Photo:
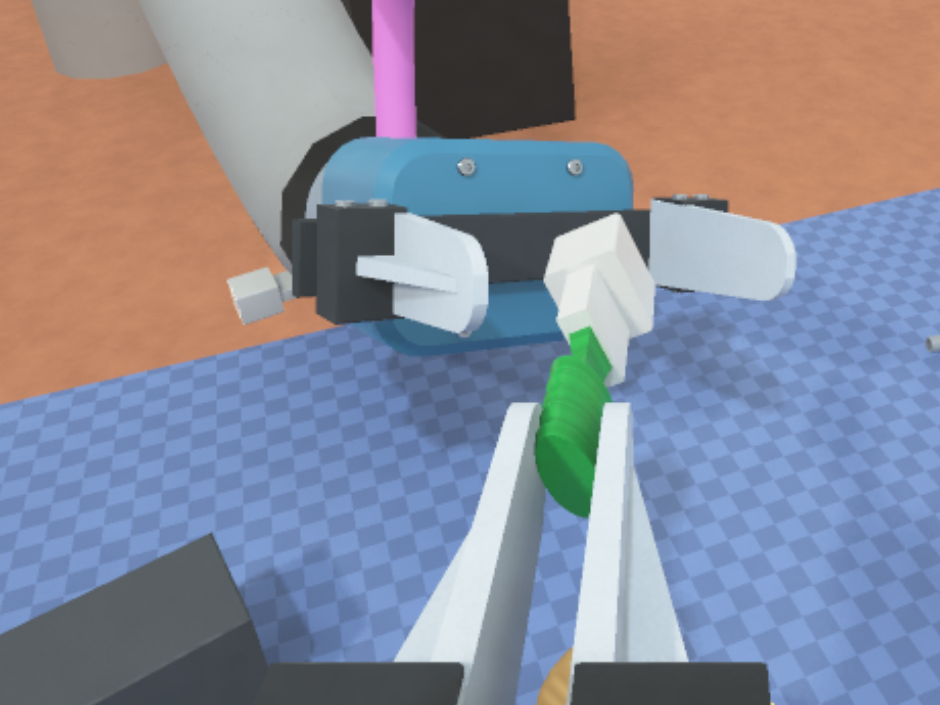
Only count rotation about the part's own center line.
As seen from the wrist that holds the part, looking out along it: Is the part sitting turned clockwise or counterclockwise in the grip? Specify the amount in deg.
Counterclockwise, 24°

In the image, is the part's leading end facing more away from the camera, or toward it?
Away
